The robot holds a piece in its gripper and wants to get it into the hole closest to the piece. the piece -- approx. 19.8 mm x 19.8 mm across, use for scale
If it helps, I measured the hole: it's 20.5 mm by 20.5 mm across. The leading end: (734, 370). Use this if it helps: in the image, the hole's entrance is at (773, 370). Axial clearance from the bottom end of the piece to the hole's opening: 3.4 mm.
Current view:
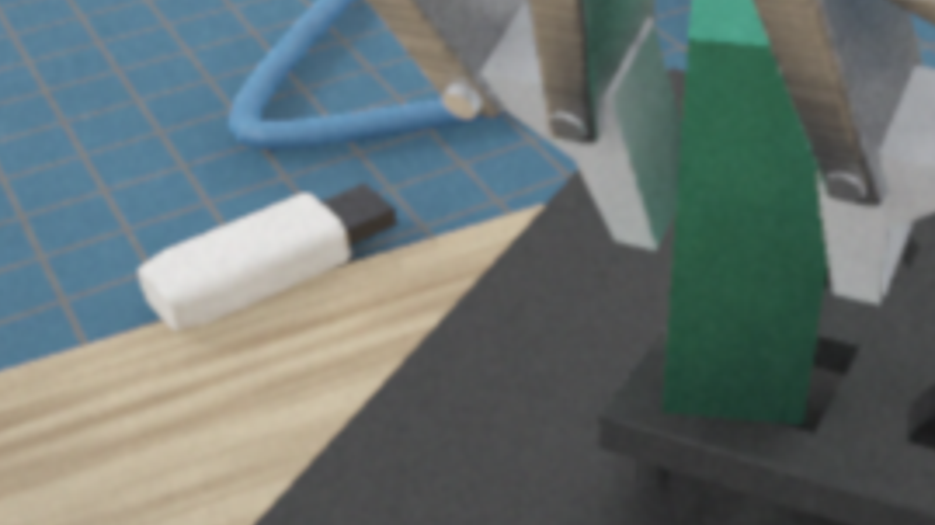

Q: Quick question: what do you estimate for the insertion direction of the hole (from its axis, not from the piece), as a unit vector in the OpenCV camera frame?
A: [0.01, 0.81, 0.59]
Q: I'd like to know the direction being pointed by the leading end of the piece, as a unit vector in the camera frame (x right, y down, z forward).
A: [-0.08, 0.78, 0.62]
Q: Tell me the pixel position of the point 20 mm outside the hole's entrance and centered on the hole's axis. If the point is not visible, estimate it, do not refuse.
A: (775, 263)
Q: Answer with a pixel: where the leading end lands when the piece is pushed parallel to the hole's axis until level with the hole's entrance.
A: (734, 387)
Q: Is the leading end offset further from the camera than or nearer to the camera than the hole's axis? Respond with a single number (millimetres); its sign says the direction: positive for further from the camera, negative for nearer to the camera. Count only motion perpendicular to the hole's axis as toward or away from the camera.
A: -3.8
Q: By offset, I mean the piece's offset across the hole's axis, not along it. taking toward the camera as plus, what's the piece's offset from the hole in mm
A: +3.8 mm
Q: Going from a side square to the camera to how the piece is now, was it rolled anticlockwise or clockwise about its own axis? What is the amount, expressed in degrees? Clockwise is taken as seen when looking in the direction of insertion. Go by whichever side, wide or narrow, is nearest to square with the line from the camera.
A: Anticlockwise, 2 deg
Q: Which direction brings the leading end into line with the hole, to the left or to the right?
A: Right
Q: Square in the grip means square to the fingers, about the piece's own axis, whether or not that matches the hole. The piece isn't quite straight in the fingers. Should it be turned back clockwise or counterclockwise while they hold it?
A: It should be turned back clockwise, 21 degrees.
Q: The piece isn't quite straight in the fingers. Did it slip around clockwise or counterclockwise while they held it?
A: It slipped around counterclockwise, 21 degrees.
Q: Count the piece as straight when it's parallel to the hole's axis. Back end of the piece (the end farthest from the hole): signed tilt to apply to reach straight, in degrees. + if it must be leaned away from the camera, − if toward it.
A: 2°
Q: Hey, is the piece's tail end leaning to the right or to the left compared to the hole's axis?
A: Right
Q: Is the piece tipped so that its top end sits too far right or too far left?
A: right
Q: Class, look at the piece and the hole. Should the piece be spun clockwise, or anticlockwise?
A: clockwise
